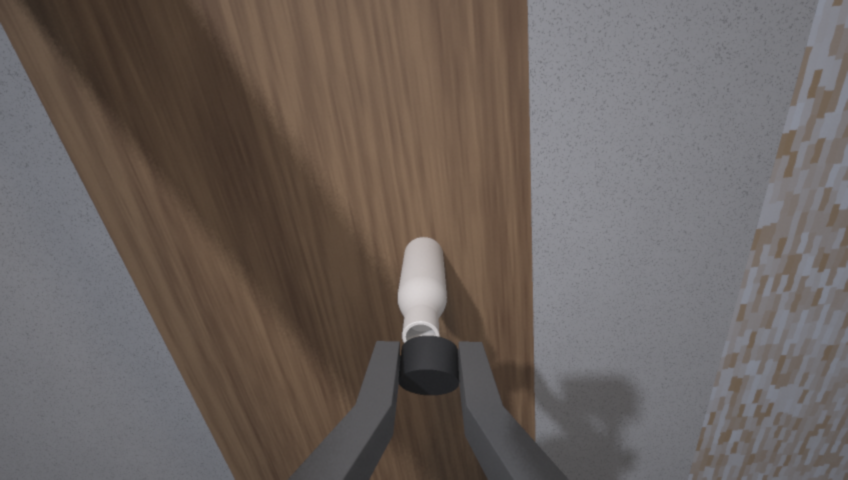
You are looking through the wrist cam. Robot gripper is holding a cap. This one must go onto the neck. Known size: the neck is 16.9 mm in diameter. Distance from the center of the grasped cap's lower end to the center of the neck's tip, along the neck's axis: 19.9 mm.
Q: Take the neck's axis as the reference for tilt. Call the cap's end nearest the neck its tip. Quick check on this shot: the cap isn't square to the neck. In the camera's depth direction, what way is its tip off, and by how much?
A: Toward the camera, 22°

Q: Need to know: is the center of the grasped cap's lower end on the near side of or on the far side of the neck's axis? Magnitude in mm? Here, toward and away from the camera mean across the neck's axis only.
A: 9.5 mm to the near side
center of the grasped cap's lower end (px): (429, 349)
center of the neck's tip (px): (420, 337)
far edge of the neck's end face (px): (420, 351)
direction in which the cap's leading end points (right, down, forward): [0.04, -0.70, 0.72]
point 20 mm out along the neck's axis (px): (419, 368)
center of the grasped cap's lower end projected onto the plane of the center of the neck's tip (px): (429, 319)
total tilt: 22°
